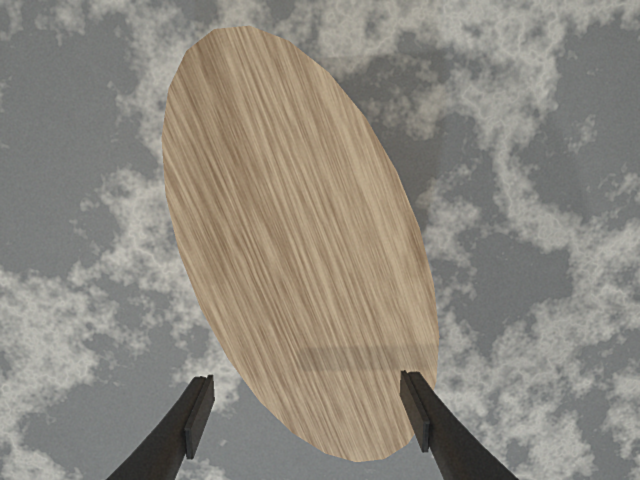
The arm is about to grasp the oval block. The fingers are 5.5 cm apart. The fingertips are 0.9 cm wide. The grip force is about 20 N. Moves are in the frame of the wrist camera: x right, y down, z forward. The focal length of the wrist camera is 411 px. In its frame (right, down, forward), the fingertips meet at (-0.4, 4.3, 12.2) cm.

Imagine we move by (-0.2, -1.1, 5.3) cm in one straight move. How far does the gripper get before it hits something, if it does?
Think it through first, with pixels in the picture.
Path of the gripper's tip: (307, 384) to (307, 315)
Height above the table: 6.0 cm to 0.6 cm
After 1.6 cm, a finger hits the oval block at (392, 367).
Answer: About 1.6 cm

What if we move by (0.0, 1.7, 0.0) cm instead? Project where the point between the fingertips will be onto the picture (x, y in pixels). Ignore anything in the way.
(307, 441)

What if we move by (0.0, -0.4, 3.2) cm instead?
(310, 344)

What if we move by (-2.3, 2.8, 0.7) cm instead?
(234, 467)
